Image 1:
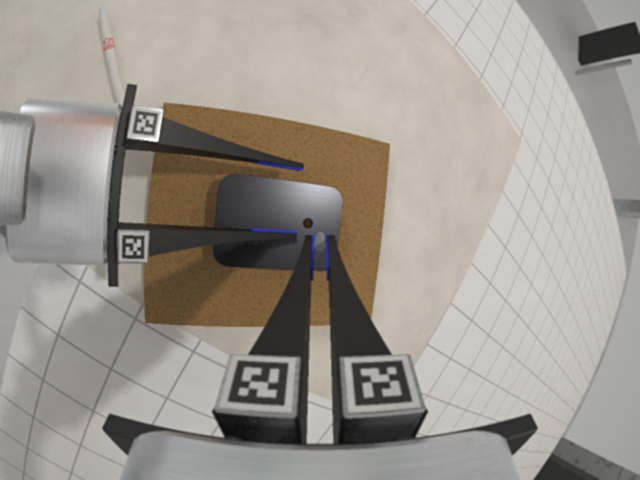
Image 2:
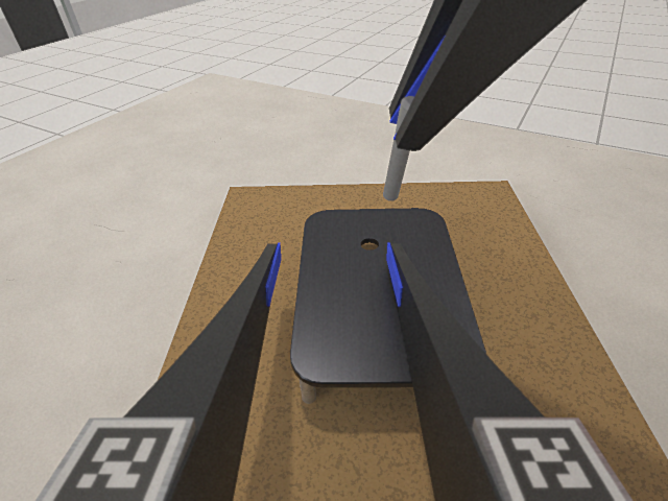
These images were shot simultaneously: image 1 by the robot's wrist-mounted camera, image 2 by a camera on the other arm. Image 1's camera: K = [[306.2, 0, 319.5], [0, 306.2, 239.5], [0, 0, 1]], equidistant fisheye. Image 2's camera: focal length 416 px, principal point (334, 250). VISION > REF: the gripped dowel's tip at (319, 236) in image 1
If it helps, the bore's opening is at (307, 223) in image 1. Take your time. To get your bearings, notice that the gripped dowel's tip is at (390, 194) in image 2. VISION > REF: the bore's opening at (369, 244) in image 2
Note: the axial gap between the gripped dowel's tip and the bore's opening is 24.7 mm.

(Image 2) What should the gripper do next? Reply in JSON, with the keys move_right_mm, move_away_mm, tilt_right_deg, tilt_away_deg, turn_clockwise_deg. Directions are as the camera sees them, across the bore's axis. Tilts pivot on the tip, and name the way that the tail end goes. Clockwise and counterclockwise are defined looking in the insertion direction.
{"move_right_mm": -7.6, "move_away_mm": -1.2, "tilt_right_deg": -5, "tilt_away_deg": 21, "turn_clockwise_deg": 0}
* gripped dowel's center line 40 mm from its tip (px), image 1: (319, 243)
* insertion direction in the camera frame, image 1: [-0.37, -0.09, 0.92]
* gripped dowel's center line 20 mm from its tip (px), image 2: (398, 161)
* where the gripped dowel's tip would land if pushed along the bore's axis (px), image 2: (387, 243)
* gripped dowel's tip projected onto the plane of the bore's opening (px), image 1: (307, 233)
